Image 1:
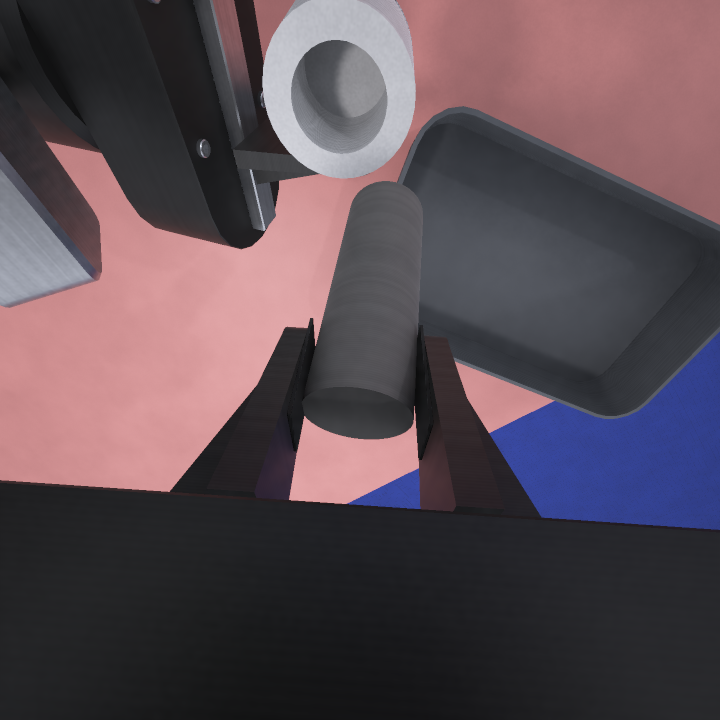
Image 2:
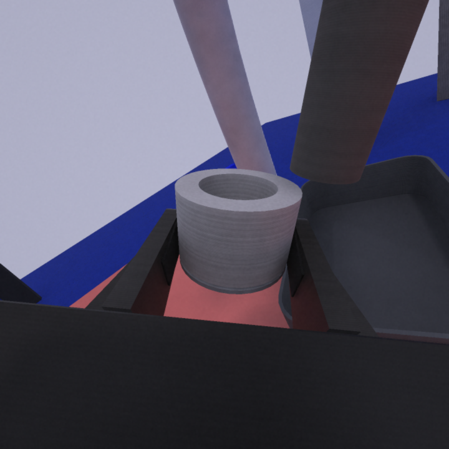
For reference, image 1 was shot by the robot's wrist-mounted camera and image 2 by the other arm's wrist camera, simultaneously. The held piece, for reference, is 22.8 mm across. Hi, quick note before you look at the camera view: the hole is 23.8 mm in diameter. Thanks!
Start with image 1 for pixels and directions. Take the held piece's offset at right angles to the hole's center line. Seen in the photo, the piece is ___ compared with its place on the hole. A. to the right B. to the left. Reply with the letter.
A
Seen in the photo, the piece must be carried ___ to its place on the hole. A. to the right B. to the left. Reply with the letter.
B
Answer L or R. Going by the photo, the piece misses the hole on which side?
R
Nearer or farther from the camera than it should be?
farther
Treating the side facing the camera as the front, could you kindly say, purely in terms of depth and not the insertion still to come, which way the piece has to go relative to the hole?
Toward the front
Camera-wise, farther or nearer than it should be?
Farther
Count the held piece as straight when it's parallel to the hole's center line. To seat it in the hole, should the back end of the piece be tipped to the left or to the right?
right
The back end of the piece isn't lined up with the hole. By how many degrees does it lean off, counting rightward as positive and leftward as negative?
-4°
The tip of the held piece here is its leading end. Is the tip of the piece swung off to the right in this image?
Yes.
